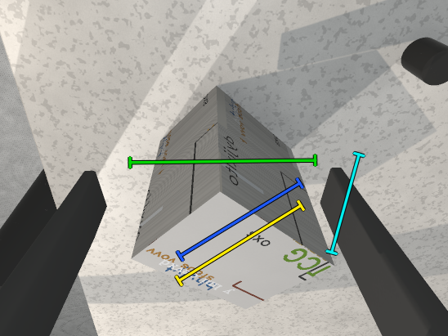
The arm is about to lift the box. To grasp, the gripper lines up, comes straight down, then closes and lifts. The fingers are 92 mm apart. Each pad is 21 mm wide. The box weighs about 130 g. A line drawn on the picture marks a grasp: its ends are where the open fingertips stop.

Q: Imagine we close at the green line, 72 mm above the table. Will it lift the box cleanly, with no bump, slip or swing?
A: No.
